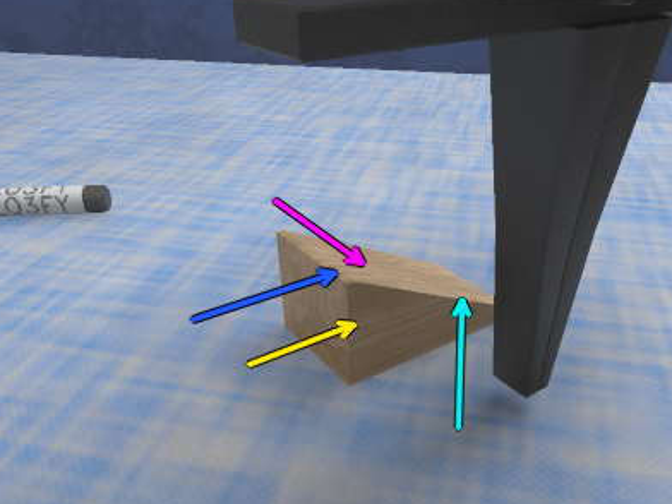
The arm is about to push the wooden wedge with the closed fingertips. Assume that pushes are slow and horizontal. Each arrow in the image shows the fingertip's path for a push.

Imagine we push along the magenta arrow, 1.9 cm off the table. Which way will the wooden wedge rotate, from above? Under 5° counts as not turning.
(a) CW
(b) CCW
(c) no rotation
c
